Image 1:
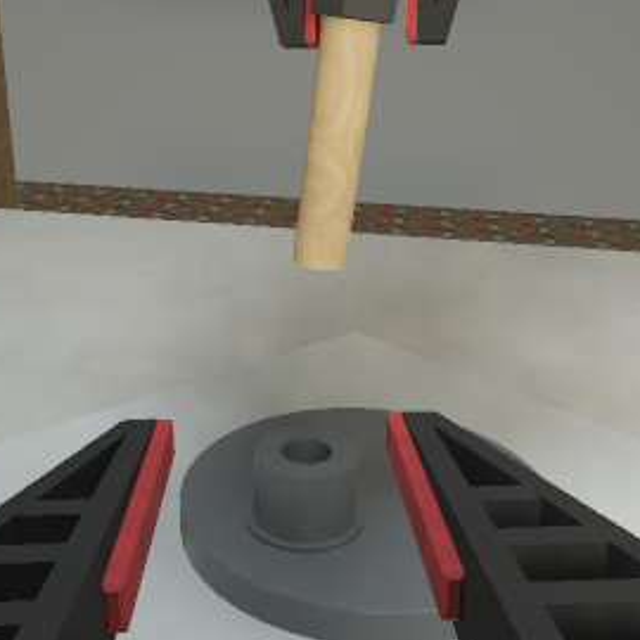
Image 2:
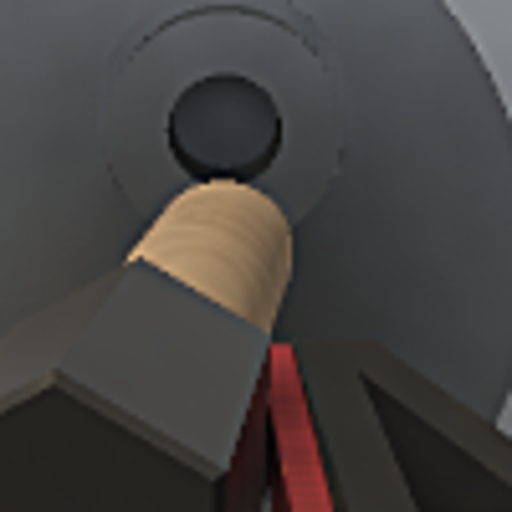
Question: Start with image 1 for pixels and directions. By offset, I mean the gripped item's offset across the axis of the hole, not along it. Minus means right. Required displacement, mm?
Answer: 1.2 mm
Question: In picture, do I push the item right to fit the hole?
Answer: No
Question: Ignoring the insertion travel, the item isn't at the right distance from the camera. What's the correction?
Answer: Bring it closer to the camera.
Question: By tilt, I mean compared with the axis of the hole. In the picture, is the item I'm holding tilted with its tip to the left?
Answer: Yes
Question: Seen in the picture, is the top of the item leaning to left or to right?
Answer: right
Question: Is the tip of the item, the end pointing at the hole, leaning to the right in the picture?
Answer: No
